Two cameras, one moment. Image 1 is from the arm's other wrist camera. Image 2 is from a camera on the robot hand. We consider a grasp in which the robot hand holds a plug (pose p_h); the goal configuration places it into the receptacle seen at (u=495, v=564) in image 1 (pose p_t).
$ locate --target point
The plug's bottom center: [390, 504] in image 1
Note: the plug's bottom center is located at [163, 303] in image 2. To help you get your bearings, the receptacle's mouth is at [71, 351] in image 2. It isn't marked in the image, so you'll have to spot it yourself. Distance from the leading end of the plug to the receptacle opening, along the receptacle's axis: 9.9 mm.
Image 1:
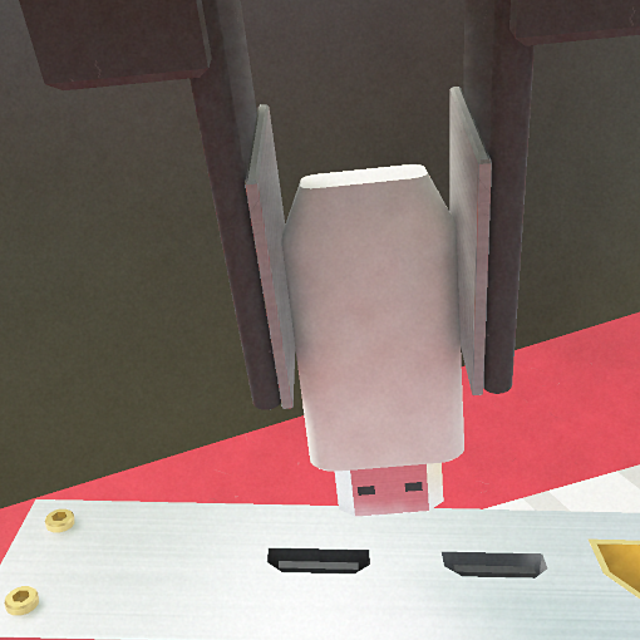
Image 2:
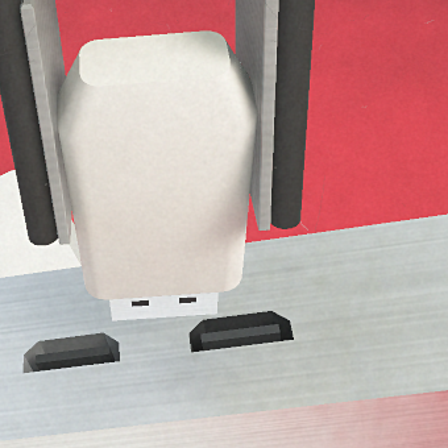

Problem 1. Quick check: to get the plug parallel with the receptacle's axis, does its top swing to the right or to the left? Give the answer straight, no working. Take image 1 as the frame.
right
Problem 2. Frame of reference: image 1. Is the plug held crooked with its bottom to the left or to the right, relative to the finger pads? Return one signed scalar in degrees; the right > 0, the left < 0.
1
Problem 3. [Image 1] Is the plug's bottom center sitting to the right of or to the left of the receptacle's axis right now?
left
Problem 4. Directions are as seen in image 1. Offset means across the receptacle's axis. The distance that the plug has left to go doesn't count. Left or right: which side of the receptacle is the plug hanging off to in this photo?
left
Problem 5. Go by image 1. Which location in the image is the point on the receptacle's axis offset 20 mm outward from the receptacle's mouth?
[512, 444]
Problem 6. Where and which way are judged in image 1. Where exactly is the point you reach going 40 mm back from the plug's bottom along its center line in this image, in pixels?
[366, 219]
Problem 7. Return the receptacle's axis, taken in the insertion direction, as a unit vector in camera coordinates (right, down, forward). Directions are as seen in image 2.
[0.21, 0.65, 0.73]
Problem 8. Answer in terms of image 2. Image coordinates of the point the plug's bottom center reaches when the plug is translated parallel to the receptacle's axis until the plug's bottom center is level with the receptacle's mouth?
[173, 338]
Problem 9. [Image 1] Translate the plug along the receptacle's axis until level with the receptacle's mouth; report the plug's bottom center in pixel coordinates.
[386, 562]
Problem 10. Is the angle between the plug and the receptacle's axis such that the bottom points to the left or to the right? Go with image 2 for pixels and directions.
left
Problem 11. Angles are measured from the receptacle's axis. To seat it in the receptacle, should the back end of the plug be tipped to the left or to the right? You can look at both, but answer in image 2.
left
